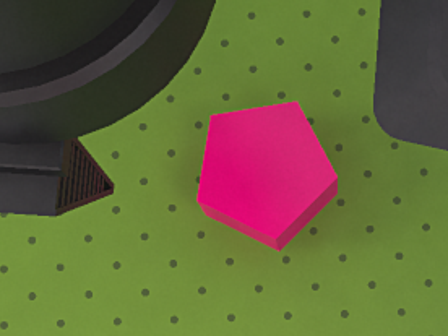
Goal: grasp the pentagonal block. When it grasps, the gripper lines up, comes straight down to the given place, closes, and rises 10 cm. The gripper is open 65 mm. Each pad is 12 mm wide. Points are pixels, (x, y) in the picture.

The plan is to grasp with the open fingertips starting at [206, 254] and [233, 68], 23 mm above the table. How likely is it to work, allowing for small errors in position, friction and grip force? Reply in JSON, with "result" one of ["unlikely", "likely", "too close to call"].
{"result": "too close to call"}
